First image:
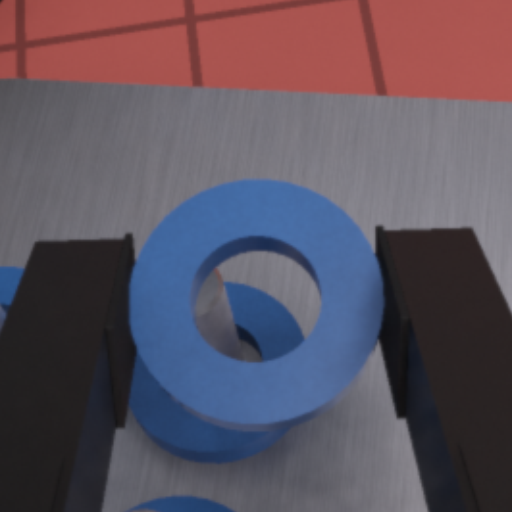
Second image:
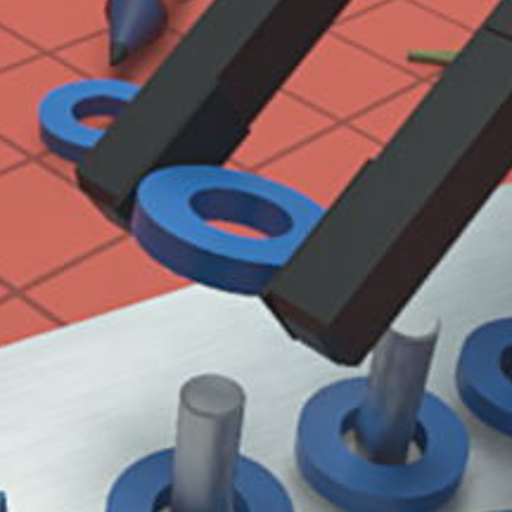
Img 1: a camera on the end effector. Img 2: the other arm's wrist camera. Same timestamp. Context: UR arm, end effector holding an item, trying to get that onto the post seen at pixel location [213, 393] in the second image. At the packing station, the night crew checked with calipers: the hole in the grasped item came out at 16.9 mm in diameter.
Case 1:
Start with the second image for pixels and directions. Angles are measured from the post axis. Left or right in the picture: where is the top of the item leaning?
Right
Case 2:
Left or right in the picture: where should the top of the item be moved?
Left
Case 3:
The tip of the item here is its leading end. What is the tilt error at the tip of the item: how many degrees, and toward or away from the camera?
10° toward the camera
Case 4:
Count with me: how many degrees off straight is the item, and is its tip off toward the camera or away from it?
10 degrees, toward the camera.
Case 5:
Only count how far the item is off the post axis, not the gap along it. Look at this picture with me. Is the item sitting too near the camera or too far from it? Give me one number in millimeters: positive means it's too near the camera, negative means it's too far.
-18 mm
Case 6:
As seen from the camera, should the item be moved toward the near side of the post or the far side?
near
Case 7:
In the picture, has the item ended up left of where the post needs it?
No
